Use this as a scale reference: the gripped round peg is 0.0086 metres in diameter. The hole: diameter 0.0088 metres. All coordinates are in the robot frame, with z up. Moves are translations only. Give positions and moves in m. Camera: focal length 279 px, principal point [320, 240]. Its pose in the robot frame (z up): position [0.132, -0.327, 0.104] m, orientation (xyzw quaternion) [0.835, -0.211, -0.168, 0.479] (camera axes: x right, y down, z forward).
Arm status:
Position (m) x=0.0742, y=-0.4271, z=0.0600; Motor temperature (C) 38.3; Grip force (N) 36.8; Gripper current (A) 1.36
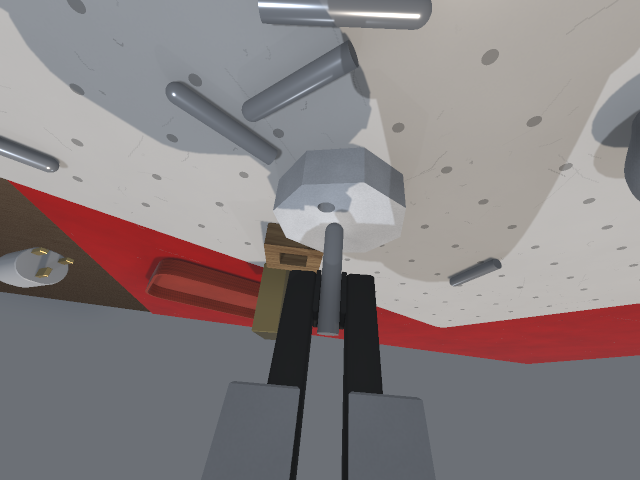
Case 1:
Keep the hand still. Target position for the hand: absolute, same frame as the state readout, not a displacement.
x=0.0742, y=-0.4271, z=0.0600
